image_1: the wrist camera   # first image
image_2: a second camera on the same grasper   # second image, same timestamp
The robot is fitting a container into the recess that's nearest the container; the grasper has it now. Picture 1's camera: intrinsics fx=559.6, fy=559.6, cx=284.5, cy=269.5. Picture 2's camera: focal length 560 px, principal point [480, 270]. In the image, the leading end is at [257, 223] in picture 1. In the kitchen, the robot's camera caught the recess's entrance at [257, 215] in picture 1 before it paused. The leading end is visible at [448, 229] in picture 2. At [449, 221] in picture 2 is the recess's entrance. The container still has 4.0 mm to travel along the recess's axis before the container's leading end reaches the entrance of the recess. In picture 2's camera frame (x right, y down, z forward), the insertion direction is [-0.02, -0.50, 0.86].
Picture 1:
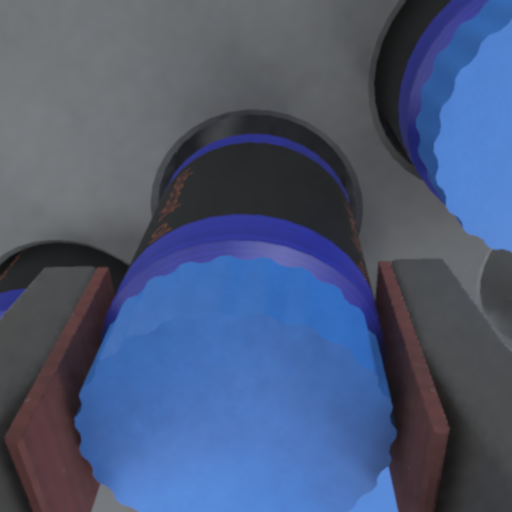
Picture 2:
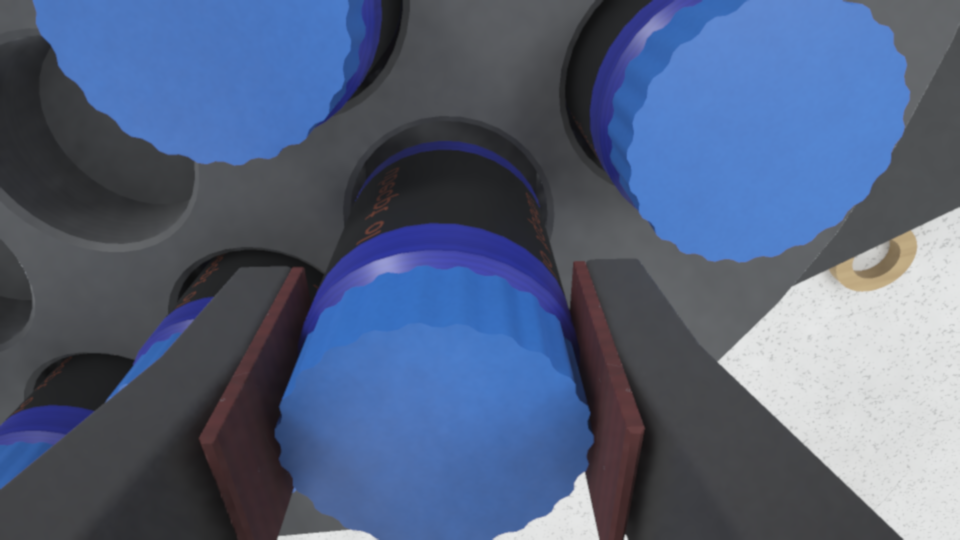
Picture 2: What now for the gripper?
It's lined up and straight, so guide it straight in.
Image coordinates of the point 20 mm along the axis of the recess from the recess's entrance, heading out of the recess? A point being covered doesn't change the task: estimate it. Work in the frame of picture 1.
[253, 260]
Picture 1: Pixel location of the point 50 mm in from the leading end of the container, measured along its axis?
[242, 383]
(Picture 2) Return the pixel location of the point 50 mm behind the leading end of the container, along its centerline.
[439, 391]
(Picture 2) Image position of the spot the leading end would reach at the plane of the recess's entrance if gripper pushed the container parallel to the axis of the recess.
[448, 221]
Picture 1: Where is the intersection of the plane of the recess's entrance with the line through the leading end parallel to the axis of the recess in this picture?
[257, 215]
